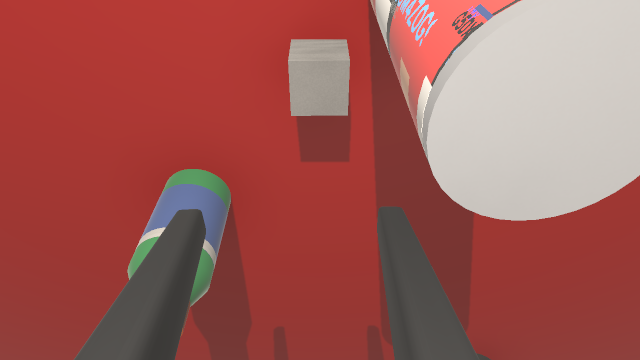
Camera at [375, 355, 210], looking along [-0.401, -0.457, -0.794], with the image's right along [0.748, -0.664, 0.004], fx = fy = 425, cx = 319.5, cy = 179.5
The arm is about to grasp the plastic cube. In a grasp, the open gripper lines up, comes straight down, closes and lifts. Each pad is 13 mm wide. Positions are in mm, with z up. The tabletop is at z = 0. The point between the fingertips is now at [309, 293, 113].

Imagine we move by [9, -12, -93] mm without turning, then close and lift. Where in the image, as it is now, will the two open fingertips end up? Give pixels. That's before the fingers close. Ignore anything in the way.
[275, 96] and [386, 94]

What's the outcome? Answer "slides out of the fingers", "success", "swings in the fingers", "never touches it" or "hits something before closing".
success

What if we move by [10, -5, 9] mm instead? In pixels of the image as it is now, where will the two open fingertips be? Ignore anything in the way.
[232, 234] and [419, 232]

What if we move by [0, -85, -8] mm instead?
[368, 320] and [498, 318]
